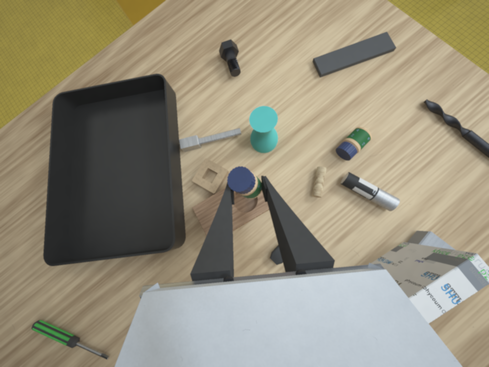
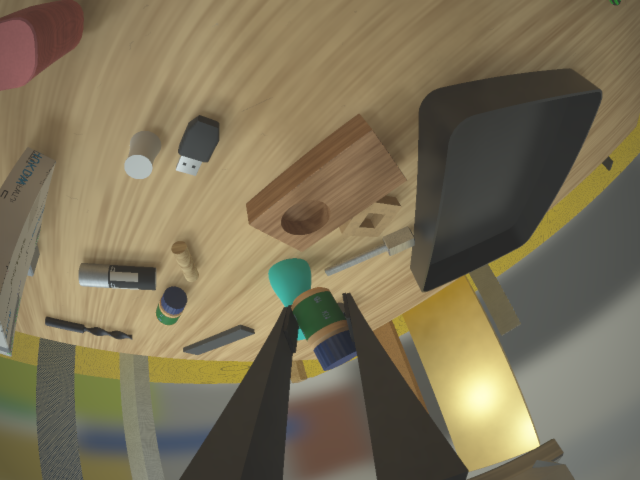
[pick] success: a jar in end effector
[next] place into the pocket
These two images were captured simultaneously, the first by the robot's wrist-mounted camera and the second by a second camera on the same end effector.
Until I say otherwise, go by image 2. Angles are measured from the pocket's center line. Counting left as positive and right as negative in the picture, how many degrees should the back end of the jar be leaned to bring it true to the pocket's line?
11°

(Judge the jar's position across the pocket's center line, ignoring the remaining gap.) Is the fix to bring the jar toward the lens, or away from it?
Toward the lens, 7.2 mm.

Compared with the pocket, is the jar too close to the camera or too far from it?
Too far

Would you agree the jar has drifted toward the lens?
No

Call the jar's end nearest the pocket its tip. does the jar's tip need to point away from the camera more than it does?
yes

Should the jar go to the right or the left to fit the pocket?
It should go to the right.

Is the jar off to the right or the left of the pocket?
It's off to the left.
